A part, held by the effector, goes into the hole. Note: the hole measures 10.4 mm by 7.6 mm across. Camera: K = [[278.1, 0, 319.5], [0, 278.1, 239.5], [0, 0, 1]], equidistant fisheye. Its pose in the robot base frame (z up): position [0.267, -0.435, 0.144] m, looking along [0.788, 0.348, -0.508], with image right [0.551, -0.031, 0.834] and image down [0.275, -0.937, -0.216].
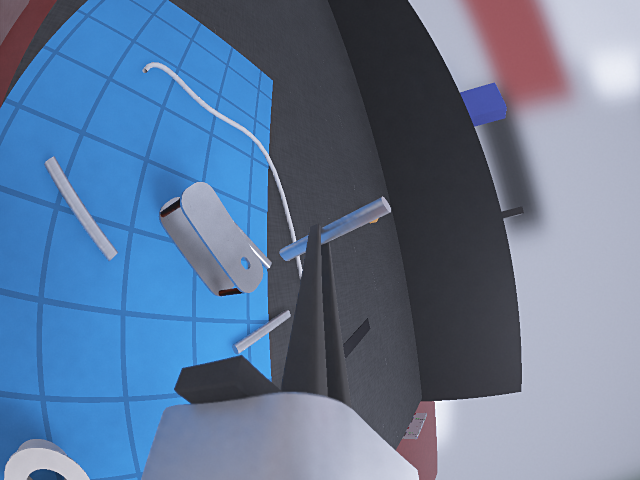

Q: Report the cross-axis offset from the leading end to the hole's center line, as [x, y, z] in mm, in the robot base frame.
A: [-0.8, 0.6, 0.0]

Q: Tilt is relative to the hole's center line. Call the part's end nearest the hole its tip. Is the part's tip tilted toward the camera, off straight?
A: No.

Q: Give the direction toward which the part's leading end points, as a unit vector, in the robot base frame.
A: [0.15, -0.11, -0.98]

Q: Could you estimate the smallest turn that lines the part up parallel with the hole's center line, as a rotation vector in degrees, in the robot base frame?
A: [6, 9, 0]

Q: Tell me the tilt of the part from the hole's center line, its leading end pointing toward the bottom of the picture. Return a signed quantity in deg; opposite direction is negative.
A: 9

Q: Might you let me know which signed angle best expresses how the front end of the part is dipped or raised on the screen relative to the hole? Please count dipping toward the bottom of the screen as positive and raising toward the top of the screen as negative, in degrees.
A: +9°

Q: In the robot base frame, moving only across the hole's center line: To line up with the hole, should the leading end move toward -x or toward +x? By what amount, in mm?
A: 1 mm -x

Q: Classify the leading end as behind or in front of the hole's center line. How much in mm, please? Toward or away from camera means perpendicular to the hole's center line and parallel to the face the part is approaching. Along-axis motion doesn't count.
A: 0 mm

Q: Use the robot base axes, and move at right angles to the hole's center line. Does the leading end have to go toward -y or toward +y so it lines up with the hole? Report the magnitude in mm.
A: 1 mm +y

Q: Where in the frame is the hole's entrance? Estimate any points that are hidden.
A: (245, 263)

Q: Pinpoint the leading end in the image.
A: (284, 255)

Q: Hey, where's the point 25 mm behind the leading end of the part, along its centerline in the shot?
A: (311, 241)

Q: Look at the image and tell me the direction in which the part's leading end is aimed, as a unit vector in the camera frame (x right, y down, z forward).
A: [-0.73, 0.36, 0.58]

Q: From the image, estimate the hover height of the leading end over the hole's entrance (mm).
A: 38

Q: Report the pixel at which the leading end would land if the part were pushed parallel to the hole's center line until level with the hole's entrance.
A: (246, 264)

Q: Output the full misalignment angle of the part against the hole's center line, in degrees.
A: 11
